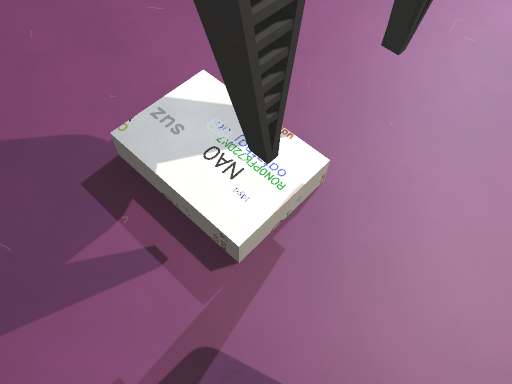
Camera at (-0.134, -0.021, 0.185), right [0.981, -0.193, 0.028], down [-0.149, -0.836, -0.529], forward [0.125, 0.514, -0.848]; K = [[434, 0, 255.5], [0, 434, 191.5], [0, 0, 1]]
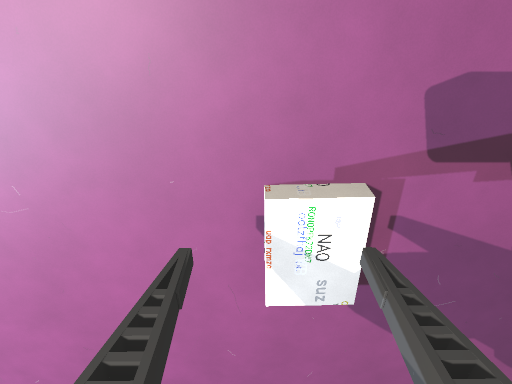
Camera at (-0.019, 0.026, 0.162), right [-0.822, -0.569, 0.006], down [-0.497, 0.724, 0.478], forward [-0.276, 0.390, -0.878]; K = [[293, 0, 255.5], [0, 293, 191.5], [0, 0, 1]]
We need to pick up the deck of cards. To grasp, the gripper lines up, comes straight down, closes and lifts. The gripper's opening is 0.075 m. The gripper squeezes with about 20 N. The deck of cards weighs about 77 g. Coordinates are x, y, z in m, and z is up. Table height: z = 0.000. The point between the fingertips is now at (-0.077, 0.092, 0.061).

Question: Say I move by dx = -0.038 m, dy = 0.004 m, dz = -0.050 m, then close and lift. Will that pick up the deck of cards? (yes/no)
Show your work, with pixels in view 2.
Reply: Open fingertips: (256, 233) and (373, 232)
Their height above the table: 0.010 m
Way in: clear.
The fingers overlap it by 0.007 m from their tips.
Width at the pads: 0.061 m
Once gripped, the pads press on it head-on.
Weight: about 77 g
Center of mass: (311, 248), 0.014 m horizontally from the middle of where it's gripped
The pads can hold that.
Answer: yes
